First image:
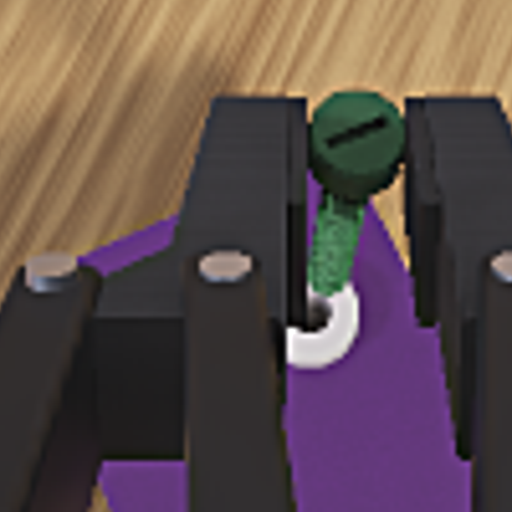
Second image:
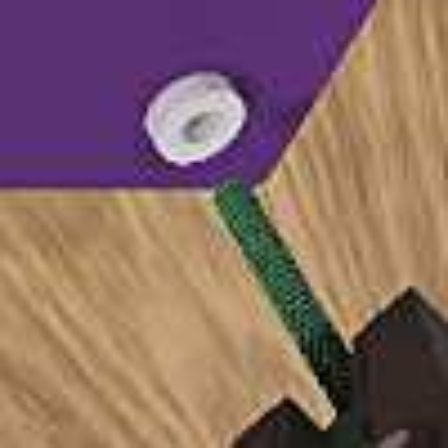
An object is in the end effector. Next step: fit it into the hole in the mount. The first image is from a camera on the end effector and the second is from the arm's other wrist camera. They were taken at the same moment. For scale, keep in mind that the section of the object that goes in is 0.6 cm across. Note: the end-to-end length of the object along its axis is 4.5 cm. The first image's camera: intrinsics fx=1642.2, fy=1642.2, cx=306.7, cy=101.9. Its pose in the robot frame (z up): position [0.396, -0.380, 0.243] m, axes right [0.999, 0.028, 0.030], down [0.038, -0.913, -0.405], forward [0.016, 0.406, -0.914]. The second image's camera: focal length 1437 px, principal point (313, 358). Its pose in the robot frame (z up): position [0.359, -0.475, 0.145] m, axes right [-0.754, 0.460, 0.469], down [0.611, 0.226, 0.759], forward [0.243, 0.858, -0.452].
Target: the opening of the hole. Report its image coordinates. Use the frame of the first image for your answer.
(310, 311)
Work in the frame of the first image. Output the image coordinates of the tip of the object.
(327, 276)
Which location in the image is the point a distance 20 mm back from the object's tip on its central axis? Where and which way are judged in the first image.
(339, 219)
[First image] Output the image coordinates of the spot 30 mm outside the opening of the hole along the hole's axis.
(317, 241)
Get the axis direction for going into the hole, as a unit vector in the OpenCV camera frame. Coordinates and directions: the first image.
[-0.03, 0.41, 0.91]
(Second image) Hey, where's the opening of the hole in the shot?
(201, 128)
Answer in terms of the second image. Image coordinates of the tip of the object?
(229, 191)
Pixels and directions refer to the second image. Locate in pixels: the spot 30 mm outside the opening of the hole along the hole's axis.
(298, 281)
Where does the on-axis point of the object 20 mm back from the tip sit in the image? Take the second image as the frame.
(294, 300)
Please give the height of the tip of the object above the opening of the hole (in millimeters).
10.2
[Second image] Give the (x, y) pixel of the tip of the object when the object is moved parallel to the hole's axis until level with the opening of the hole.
(198, 141)
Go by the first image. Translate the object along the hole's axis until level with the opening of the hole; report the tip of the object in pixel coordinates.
(324, 298)
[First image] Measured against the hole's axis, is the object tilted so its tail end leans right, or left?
Right
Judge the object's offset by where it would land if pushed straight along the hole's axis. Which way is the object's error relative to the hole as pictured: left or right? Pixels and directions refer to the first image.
Right
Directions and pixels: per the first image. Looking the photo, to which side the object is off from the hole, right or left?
Right
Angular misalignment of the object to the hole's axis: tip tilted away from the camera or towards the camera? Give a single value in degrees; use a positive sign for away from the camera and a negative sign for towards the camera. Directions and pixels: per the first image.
-3
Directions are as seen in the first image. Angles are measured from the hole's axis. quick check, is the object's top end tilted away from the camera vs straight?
yes
